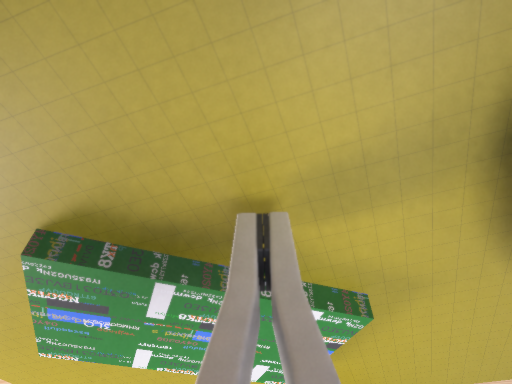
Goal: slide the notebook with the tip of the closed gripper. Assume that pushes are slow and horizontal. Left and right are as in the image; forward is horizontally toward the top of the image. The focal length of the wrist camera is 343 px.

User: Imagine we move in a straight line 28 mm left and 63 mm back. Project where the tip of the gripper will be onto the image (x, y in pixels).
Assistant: (202, 320)

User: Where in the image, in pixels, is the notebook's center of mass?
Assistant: (195, 326)

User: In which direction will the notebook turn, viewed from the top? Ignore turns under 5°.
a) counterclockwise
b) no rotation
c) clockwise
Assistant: b
